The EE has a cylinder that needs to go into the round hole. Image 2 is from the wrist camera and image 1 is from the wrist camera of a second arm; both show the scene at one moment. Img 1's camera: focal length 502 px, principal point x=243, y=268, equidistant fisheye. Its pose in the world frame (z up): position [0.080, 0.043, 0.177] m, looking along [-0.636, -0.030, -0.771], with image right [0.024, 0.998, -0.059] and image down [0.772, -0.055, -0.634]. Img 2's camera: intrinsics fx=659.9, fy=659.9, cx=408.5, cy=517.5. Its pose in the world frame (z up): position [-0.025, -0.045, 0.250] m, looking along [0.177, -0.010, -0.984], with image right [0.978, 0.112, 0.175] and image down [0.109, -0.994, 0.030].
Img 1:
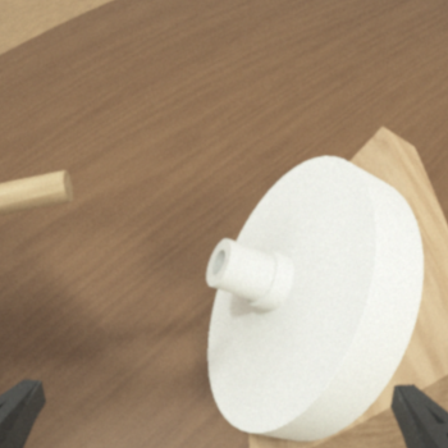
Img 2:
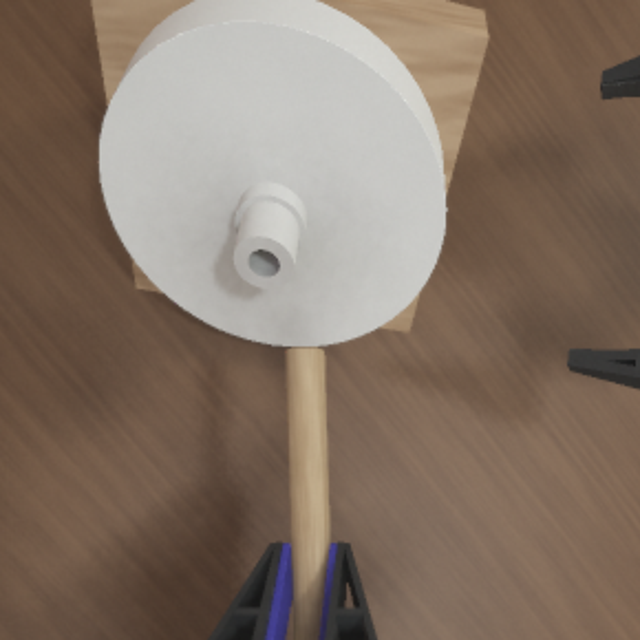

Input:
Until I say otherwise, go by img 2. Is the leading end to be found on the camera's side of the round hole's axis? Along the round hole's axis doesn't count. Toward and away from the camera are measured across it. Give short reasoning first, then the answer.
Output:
Img 2: leading end at x=305, y=351, round hole at x=263, y=263
Img 1: leading end at x=68, y=186, round hole at x=218, y=262
Let g be the gap along the axis, d the offset away from img 2's camera, and s the offset to the right in img 2
s ≈ 14.2 mm
In img 2 it looks 16.8 mm out along the axis: 0.6 g + 0.8 d - 0.04 s = 16.8
In img 1 it looks 48.0 mm out along the axis: 0.93 g + 0.28 d - 0.24 s = 48.0
Solving: g = 63.0 mm, d = -25.5 mm
Final answer: yes
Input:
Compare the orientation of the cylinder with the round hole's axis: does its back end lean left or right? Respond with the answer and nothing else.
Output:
right
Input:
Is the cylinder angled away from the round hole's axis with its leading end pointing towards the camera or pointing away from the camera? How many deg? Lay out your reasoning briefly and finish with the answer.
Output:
If it were straight, the cylinder would be seen about 43° from end-on
It's seen about 77° from end-on
Its back end leans 77 - 43 = 34° away from the camera, so its leading end points towards the camera
Final answer: towards, 34 deg
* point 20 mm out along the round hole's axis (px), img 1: x=170, y=244
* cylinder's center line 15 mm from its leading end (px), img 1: x=20, y=195
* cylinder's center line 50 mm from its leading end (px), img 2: x=311, y=561
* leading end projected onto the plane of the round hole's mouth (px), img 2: x=322, y=201
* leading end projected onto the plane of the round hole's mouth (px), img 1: x=255, y=257
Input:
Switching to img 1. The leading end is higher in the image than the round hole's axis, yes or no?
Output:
yes
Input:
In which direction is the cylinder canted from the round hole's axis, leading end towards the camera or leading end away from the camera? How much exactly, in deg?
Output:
towards, 20 deg
